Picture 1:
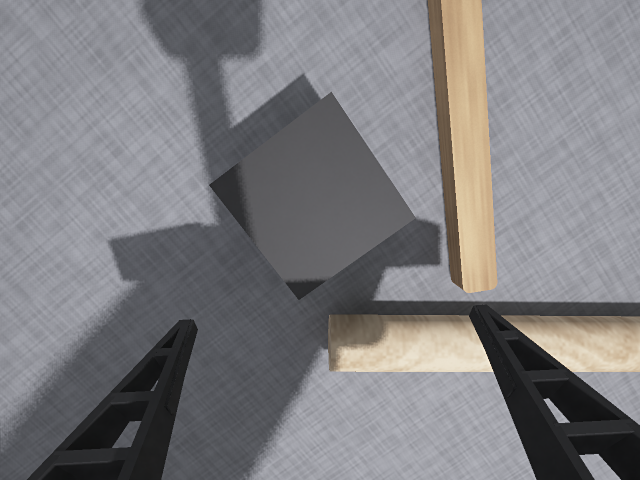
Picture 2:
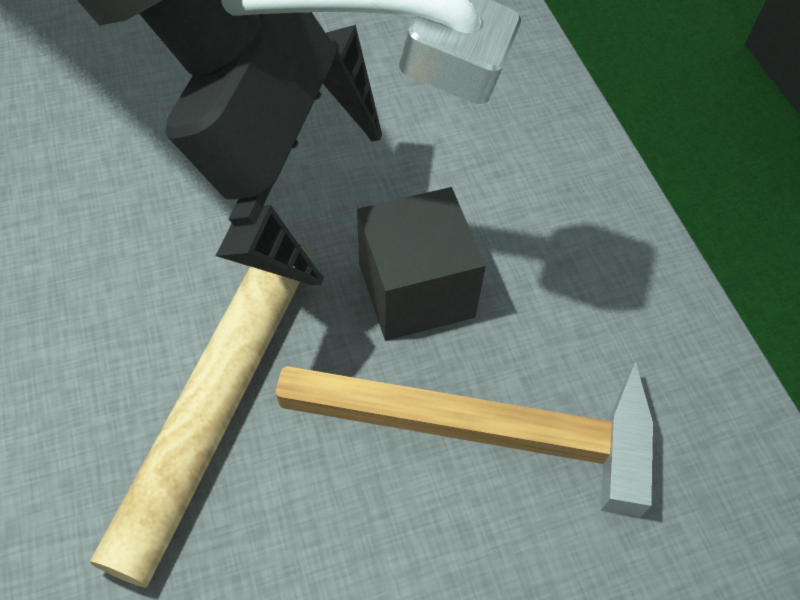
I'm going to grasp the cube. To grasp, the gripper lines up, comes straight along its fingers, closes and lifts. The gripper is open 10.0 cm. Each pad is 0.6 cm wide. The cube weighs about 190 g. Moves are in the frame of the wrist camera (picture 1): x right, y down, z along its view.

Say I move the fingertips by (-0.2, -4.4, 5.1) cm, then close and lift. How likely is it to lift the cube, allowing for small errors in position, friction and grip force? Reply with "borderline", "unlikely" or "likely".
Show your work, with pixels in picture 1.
Open fingertips: (229, 214) and (422, 205)
Their height above the table: 2.2 cm
Way in: clear.
The fingers overlap it by 4.5 cm from their tips.
Width at the pads: 7.3 cm
Once gripped, the pads press on it about 15° from head-on.
Weight: about 190 g
Center of mass: (313, 197)
The pads can hold that.
Answer: likely

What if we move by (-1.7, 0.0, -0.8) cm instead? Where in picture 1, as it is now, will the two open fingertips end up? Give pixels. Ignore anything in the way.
(135, 330) and (430, 315)

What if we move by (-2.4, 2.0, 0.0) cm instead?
(128, 379) and (403, 365)

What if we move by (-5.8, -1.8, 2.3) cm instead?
(82, 269) and (314, 258)

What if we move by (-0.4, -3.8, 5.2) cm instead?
(226, 226) and (417, 217)

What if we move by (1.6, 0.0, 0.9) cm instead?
(245, 318) and (500, 305)

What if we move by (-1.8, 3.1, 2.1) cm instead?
(171, 385) and (406, 373)

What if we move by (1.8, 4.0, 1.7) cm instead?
(255, 410) and (494, 397)

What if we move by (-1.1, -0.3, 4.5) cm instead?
(208, 295) and (408, 285)
